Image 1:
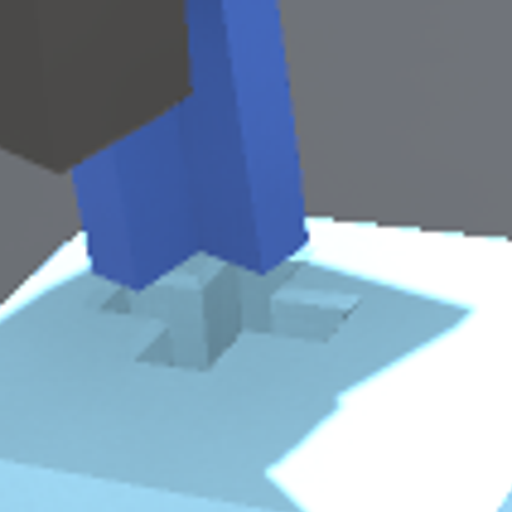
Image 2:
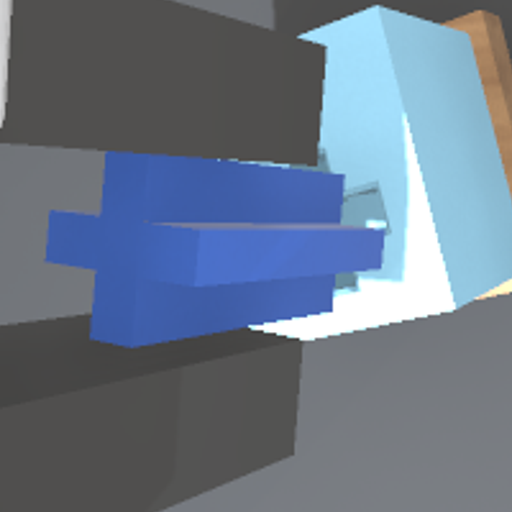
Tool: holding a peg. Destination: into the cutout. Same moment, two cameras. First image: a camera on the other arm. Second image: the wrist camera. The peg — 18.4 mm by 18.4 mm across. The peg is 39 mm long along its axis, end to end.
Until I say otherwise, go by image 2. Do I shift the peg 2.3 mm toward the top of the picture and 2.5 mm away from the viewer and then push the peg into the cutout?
Not yet. Tilt the peg's back end 6 degrees toward the bottom of the picture, pivoting on its leading end. Roll it 19 degrees anticlockwise, as seen from its back end. Then make that move, and guide it straight in.

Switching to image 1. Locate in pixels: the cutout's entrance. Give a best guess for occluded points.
(218,302)

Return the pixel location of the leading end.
(197,227)

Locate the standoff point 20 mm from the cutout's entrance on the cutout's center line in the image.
(196,63)

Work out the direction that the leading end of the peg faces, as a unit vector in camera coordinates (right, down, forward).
[0.23, 0.82, 0.52]

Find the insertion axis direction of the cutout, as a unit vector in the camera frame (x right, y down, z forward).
[0.17, 0.87, 0.46]

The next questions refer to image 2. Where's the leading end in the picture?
(321,241)

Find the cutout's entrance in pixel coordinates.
(320,224)

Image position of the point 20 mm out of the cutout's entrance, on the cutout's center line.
(240,240)

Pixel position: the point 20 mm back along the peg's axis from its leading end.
(235,243)

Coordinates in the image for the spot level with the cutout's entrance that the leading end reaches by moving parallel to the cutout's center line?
(339,237)

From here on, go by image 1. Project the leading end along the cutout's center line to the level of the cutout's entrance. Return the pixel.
(203,284)

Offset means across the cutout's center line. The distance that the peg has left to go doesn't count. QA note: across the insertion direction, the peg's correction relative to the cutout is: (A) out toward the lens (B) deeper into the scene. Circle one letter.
A

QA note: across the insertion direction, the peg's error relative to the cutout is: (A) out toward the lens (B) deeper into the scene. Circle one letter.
B
